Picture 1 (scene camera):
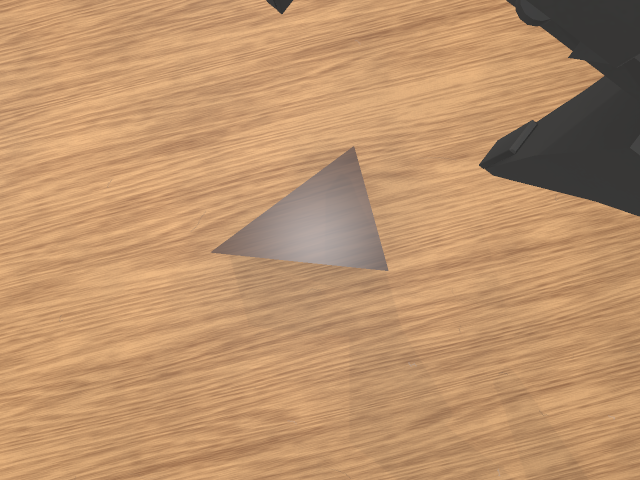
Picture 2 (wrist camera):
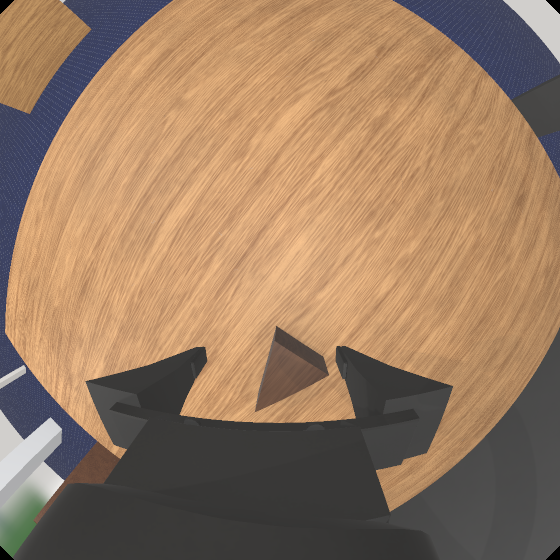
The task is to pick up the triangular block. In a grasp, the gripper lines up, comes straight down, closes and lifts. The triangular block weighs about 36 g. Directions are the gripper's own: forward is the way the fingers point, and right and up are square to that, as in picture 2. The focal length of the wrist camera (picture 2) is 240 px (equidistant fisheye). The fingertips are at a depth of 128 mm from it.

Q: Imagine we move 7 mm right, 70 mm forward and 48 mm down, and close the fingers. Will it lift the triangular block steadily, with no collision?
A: Yes.

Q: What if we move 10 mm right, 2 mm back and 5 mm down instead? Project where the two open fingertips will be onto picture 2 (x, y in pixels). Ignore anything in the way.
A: [224, 364] and [353, 361]

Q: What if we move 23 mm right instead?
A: [245, 355] and [374, 350]
